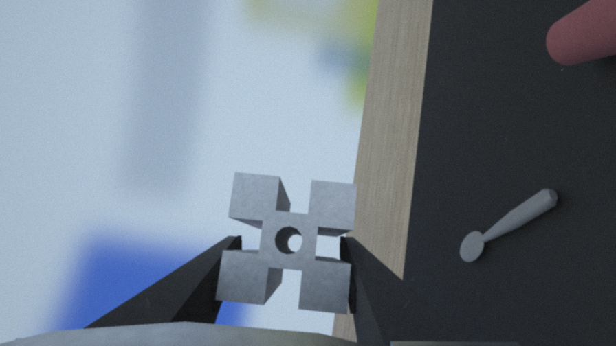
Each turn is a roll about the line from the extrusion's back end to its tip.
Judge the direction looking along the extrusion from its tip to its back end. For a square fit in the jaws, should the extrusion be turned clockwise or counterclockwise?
Clockwise

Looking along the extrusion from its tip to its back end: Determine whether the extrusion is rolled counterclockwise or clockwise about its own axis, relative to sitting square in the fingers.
Counterclockwise
